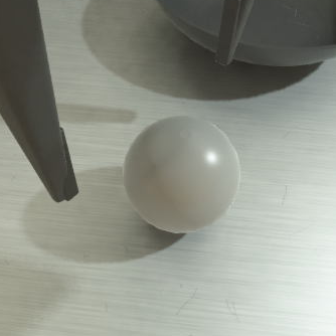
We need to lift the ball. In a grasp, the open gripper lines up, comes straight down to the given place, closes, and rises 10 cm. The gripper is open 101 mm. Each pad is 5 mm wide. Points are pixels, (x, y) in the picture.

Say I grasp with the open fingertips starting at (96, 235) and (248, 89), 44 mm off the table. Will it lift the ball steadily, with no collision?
No.
